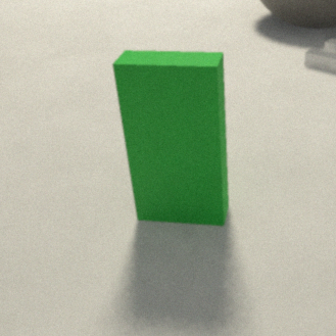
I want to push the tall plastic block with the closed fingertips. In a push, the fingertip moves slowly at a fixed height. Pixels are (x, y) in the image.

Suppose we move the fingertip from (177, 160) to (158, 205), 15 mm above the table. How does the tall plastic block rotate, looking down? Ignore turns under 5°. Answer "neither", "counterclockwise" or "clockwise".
counterclockwise
